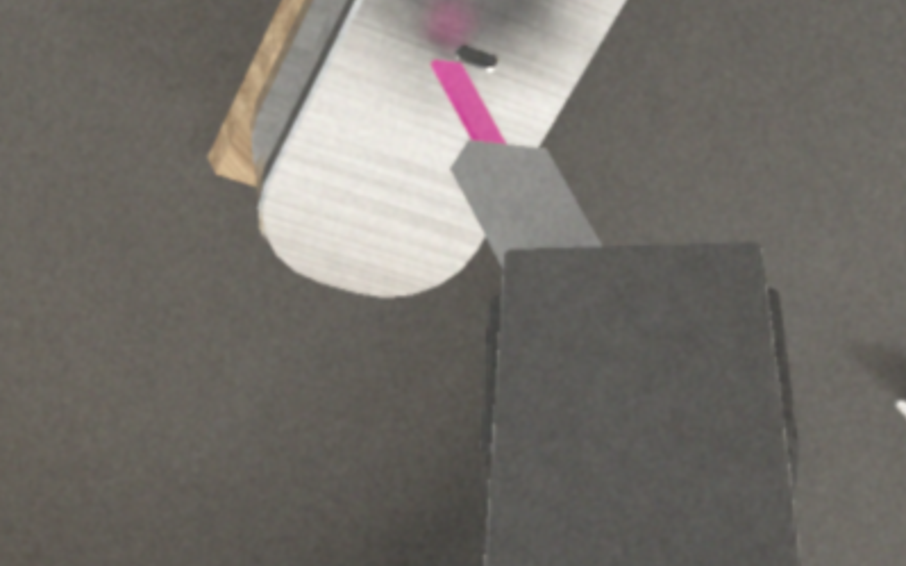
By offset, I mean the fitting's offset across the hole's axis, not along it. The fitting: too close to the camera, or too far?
Too close
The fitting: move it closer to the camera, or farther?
Farther
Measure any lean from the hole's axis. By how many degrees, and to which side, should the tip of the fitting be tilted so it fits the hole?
11° to the right
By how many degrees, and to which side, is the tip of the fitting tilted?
11° to the left
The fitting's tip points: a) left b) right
a
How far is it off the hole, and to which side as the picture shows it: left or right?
2.9 mm to the left
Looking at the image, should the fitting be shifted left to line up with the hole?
No
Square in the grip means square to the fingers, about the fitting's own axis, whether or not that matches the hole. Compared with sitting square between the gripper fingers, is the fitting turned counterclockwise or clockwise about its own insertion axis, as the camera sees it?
Clockwise
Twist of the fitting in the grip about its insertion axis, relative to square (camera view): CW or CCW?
CW
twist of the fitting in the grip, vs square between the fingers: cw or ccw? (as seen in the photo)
cw
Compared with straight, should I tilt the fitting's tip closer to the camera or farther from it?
Farther from the camera.
